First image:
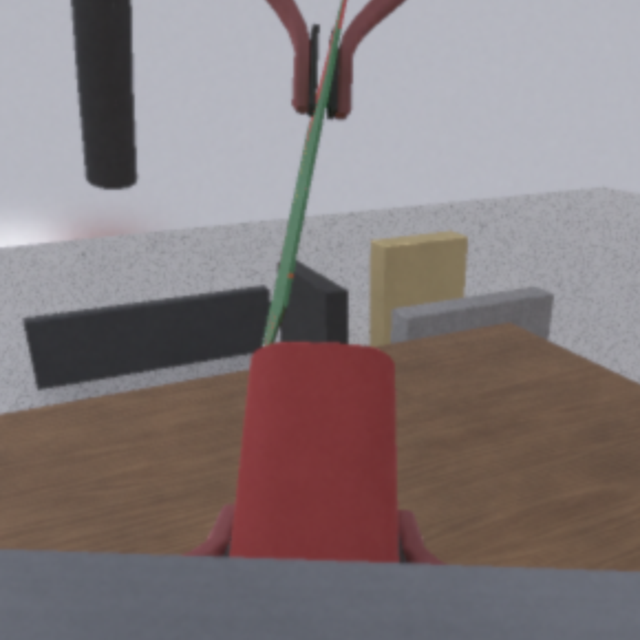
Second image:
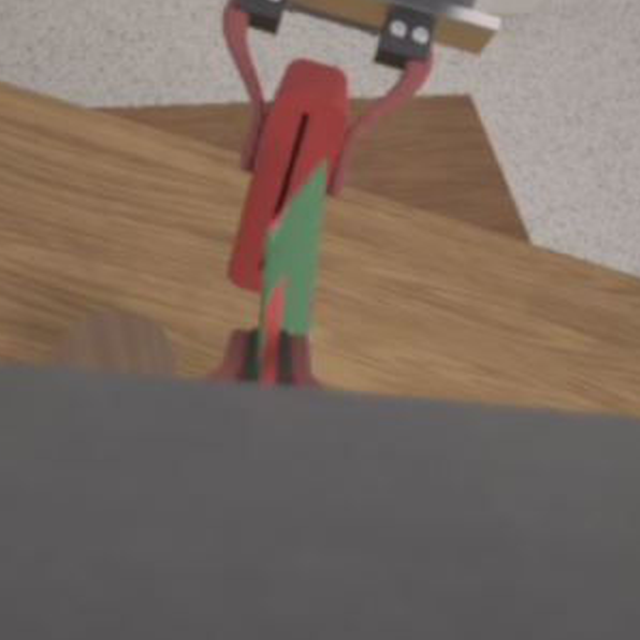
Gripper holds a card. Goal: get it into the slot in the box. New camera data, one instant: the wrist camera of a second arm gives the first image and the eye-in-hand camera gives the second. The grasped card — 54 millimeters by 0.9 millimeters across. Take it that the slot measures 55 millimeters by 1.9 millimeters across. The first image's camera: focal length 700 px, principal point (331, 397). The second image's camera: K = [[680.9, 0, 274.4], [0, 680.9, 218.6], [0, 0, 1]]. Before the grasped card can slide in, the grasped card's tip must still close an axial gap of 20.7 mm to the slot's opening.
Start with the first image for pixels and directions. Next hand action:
Swing the card's back end 6° left and 10° away from the camera, pivoting on its leading end. Turn it 12° clockwise, as seen from its back end. Move the card 13.2 mm right and 5.3 mm toward the camera. Then push it straight in.
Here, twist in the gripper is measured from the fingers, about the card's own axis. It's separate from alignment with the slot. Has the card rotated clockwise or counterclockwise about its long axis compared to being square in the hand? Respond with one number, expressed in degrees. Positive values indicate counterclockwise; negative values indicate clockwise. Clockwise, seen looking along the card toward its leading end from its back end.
0
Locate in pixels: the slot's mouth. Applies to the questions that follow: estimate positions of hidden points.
(325, 440)
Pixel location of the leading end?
(265, 362)
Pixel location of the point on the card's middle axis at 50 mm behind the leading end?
(304, 174)
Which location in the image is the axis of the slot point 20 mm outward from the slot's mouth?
(328, 355)
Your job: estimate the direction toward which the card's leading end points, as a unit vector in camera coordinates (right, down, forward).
[-0.15, 0.92, -0.35]
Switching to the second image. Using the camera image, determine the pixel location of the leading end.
(316, 252)
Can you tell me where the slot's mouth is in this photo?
(281, 197)
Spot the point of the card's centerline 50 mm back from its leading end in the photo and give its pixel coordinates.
(289, 313)
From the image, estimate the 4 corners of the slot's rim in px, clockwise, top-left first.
(302, 115), (308, 116), (263, 272), (257, 270)
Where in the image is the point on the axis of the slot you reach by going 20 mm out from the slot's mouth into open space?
(275, 224)
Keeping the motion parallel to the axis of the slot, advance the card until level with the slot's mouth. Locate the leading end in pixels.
(319, 222)
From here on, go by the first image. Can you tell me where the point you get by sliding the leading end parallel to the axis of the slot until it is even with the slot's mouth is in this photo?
(257, 448)
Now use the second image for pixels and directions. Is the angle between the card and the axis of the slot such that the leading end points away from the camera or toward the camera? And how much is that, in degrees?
away, 10°
